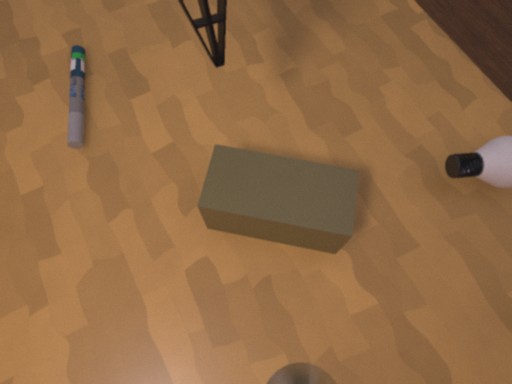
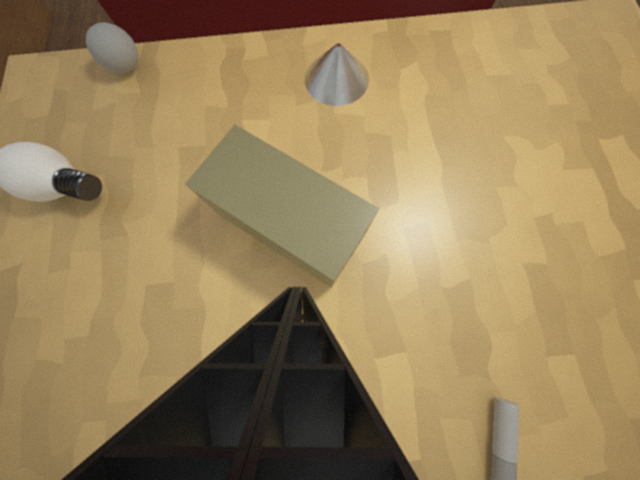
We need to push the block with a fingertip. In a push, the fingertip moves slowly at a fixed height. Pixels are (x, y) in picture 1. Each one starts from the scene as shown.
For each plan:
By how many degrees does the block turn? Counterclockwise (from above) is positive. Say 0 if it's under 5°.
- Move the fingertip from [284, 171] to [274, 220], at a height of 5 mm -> 0
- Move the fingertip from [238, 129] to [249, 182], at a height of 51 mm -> 19
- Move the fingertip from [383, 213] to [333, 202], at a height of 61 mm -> 0
